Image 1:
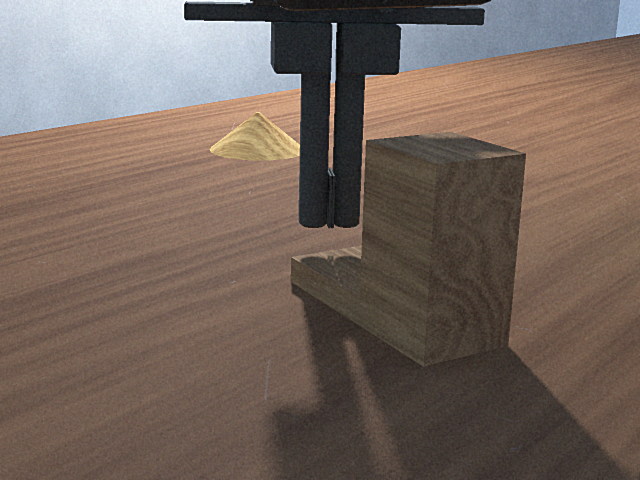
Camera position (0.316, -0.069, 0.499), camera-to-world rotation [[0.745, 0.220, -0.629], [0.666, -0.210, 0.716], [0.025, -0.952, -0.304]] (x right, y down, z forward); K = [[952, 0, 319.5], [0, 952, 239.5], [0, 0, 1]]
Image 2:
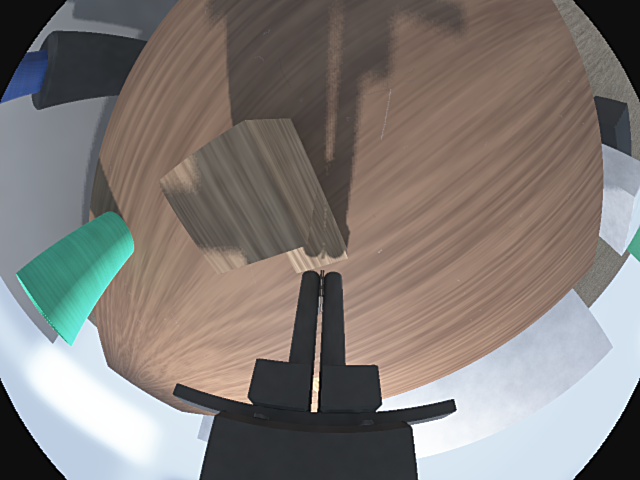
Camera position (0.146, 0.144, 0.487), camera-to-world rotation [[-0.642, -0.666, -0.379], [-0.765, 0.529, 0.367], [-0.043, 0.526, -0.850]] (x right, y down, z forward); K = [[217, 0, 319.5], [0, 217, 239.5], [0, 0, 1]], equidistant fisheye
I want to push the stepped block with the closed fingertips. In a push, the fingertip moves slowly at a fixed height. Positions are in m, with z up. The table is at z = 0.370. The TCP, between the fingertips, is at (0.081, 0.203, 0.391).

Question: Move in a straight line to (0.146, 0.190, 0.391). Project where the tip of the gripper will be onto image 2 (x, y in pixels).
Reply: (255, 183)

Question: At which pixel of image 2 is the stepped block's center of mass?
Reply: (268, 190)

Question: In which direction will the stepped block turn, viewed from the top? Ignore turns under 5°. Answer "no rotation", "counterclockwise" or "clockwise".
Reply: clockwise

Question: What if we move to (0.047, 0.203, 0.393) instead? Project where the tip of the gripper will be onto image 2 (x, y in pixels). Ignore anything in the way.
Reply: (354, 310)

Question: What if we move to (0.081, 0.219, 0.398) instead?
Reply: (300, 298)

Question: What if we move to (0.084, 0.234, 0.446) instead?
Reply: (266, 374)

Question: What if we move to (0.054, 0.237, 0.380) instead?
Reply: (310, 310)

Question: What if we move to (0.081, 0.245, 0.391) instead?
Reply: (274, 306)
